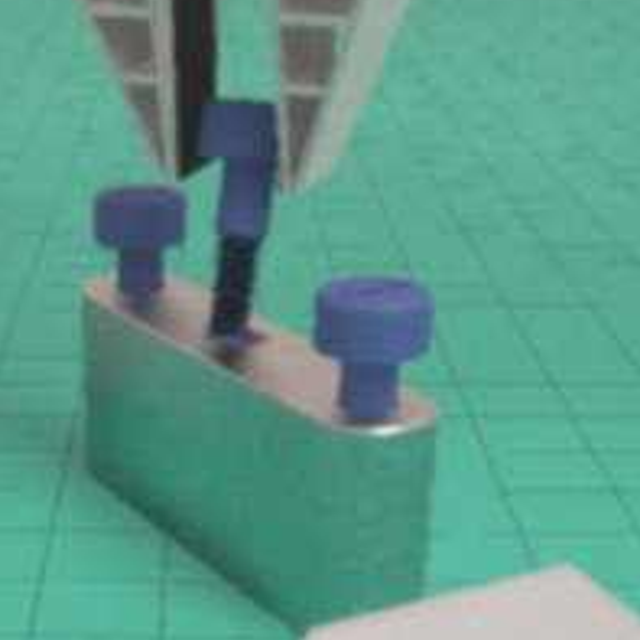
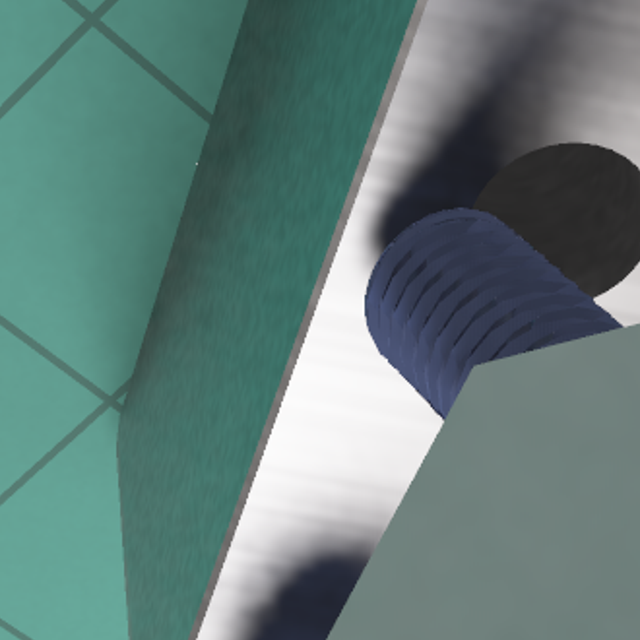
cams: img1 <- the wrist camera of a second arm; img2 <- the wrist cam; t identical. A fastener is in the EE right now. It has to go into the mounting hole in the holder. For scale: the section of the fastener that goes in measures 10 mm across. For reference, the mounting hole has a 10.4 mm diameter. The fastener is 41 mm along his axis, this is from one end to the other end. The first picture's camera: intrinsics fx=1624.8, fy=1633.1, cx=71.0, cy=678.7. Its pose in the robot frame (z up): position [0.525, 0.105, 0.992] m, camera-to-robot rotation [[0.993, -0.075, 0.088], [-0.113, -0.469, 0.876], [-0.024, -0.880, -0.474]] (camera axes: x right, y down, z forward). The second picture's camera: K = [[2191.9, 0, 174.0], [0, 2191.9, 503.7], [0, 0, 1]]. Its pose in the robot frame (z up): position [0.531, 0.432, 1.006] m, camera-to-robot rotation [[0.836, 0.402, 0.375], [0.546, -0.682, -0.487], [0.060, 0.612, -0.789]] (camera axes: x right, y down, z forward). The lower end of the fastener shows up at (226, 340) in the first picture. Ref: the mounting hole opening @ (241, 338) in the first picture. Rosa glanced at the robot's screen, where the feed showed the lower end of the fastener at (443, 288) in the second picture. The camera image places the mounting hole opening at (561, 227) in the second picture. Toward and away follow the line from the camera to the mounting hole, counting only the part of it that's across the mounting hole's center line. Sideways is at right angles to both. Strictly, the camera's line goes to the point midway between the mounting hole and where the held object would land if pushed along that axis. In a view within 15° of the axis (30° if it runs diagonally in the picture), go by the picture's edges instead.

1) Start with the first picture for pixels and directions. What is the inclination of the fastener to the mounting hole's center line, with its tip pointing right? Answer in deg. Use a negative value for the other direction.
-7
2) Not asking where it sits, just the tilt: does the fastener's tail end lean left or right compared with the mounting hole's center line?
right
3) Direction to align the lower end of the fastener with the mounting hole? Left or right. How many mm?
right, 2.7 mm
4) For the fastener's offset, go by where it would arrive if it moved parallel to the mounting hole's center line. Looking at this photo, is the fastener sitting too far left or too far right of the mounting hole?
It's sitting too far left.
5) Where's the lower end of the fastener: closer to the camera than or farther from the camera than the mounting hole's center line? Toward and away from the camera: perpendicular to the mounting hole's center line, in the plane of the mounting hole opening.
closer
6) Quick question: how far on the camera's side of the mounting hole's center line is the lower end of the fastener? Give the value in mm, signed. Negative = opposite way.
6.6
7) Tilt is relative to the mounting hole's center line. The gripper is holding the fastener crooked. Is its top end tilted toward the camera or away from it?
away
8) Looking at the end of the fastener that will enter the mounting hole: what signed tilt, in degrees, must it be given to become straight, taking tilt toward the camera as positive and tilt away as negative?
-15°
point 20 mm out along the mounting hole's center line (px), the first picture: (243, 228)
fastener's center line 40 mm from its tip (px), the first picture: (257, 109)
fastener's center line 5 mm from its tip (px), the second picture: (483, 327)
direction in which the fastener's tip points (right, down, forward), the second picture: [-0.32, -0.49, 0.81]
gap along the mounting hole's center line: 1.4 mm
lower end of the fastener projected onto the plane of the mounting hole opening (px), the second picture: (439, 274)
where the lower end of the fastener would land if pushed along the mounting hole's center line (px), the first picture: (226, 348)
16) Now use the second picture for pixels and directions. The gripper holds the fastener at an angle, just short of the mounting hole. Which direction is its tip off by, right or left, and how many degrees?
Left, 17 degrees
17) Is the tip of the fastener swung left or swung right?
It's swung left.
